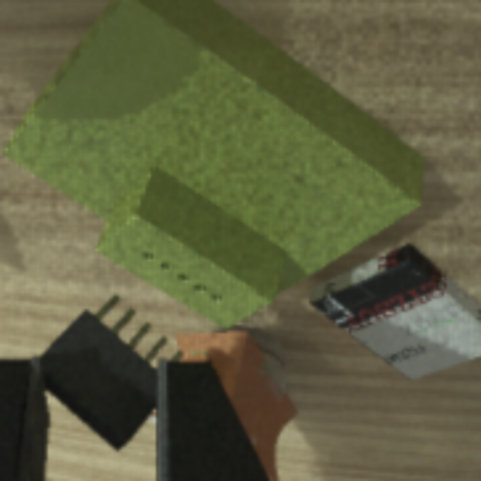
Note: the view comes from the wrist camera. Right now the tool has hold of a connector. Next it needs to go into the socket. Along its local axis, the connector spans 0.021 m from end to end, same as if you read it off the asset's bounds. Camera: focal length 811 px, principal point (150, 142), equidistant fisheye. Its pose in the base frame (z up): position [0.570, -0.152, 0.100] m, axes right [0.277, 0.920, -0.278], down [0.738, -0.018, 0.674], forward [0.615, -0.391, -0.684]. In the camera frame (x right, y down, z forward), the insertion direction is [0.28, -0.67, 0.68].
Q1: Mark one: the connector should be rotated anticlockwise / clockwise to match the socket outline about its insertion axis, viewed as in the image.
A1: clockwise
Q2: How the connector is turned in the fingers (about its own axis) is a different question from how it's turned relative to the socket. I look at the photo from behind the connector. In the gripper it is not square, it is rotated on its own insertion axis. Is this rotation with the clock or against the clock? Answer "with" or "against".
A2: with
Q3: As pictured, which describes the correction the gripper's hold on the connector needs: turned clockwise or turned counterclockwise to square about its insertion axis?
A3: It needs to be turned counterclockwise.
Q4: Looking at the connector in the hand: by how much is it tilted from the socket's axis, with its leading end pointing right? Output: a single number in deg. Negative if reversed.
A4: +17.2
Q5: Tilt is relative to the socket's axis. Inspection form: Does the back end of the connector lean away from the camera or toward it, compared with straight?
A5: The back end leans 7.6° toward the camera.
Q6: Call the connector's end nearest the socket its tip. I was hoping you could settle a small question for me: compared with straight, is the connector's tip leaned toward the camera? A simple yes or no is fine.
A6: No
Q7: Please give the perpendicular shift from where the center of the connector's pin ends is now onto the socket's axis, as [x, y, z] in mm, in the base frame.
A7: [-3.6, 5.0, 0.0]
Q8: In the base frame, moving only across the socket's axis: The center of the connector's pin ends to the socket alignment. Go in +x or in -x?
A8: -x
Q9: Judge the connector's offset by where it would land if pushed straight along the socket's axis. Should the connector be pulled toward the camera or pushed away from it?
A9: pulled
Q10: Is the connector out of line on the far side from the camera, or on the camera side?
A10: On the far side from the camera, 5 mm.
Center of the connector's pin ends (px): (148, 325)
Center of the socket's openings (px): (183, 277)
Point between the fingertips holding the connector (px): (100, 388)
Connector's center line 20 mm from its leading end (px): (78, 405)
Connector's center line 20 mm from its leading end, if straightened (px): (111, 430)
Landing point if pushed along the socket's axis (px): (161, 289)
